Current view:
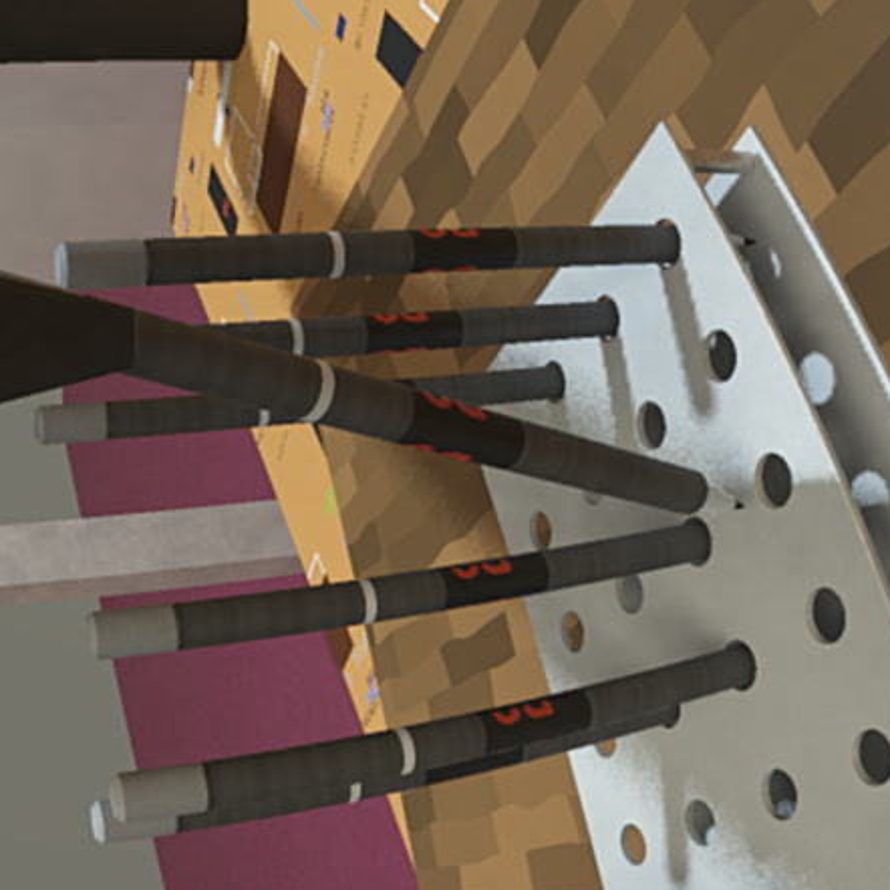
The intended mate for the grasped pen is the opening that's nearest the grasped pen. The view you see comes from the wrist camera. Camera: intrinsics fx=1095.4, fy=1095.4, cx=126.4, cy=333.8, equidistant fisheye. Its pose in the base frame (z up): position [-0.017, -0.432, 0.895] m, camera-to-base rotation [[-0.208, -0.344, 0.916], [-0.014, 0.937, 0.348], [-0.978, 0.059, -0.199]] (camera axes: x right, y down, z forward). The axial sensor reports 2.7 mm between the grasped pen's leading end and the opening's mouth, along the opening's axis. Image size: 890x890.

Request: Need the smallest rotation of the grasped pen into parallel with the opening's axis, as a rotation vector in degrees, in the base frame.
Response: [-20, 5, 0]

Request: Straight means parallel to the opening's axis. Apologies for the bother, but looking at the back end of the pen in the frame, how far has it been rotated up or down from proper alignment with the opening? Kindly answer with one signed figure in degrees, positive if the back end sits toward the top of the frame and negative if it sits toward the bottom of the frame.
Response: +14°

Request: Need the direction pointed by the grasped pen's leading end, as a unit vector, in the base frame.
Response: [0.08, 0.35, -0.93]

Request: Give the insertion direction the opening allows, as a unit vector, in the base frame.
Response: [0.00, 0.00, -1.00]

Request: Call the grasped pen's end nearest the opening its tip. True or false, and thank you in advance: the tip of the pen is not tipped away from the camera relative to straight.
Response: False

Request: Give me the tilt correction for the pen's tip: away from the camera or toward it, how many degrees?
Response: Toward the camera, 16°

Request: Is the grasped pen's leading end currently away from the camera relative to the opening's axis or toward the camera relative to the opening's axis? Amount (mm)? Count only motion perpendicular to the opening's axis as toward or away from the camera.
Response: Away, 6.4 mm

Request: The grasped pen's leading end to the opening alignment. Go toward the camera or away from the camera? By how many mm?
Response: Toward, 6.4 mm

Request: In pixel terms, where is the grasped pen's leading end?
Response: (743, 506)

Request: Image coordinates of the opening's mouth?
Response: (773, 480)

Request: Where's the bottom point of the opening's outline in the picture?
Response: (777, 508)

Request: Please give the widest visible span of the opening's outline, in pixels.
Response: 57 px

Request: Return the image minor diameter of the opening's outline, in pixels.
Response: 38 px

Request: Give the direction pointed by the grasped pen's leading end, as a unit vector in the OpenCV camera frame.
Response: [0.89, 0.24, 0.38]

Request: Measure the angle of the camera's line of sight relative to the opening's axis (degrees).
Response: 46°

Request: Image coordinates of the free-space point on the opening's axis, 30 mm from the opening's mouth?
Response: (648, 503)

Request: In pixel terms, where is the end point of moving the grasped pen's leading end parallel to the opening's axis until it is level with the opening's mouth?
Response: (753, 504)

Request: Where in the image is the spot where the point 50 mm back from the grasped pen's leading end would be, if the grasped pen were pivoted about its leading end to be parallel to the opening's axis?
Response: (518, 548)

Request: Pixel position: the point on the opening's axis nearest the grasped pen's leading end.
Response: (763, 482)

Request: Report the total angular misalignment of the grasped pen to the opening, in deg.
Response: 21°
